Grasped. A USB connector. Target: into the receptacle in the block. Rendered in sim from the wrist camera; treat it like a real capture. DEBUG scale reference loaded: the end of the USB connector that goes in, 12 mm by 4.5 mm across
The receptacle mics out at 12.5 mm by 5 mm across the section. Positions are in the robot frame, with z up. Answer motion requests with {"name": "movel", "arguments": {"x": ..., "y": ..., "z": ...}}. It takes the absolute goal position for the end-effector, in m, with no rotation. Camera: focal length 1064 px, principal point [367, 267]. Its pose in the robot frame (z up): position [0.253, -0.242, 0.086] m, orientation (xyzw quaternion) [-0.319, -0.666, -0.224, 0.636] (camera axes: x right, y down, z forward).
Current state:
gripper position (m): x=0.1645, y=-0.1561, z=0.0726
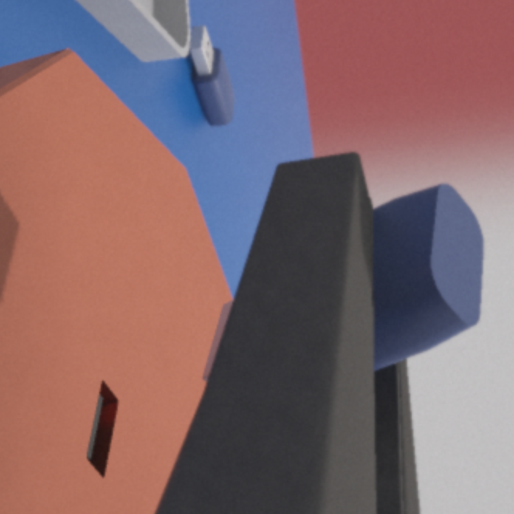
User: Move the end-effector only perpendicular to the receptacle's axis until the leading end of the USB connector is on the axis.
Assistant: {"name": "movel", "arguments": {"x": 0.1658, "y": -0.1481, "z": 0.0738}}
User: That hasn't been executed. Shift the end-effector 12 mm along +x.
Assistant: {"name": "movel", "arguments": {"x": 0.1765, "y": -0.1561, "z": 0.0726}}
